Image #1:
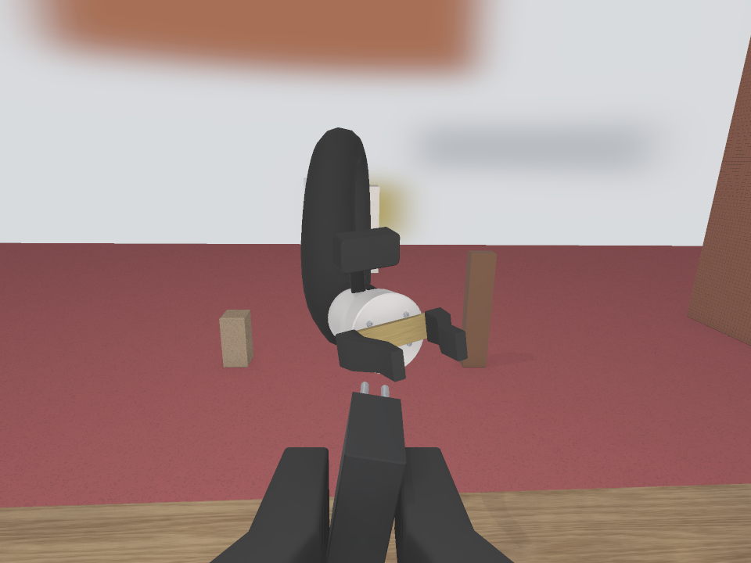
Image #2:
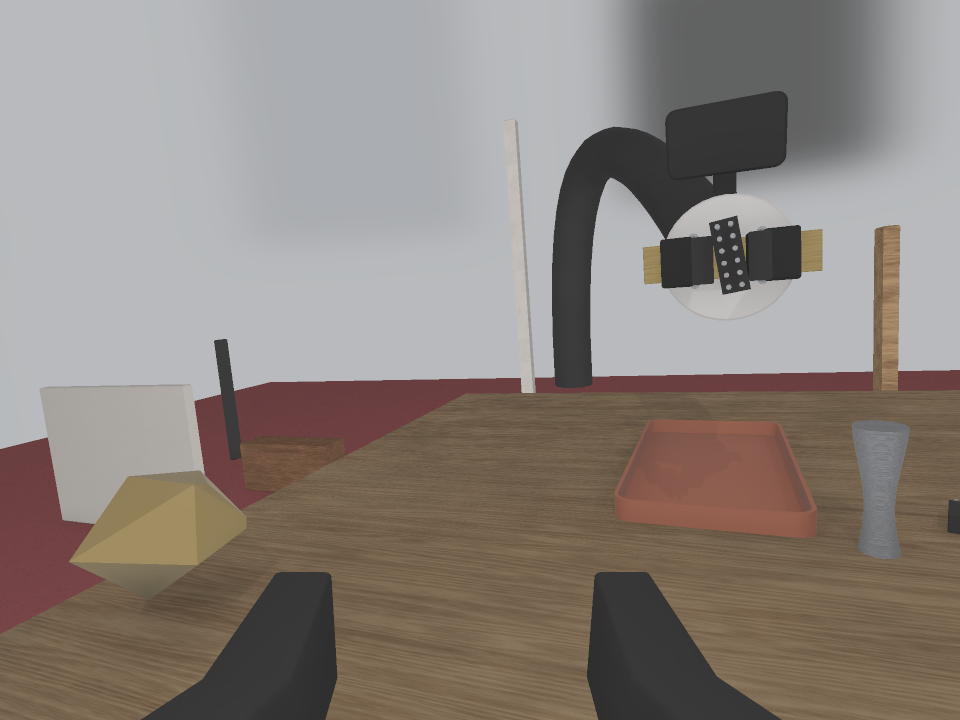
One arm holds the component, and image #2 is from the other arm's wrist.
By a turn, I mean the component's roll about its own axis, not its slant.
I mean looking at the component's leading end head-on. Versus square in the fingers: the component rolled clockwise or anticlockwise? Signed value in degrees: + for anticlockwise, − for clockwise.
+9
